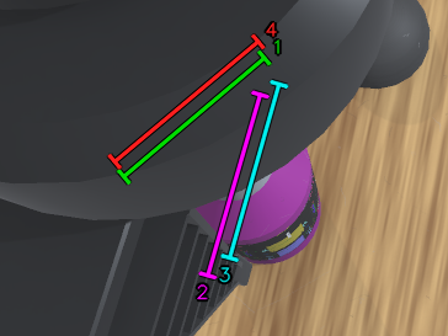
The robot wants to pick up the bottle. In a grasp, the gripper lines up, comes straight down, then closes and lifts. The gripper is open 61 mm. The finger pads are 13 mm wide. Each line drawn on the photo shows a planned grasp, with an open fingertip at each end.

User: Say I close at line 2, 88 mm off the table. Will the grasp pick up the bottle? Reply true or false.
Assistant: true
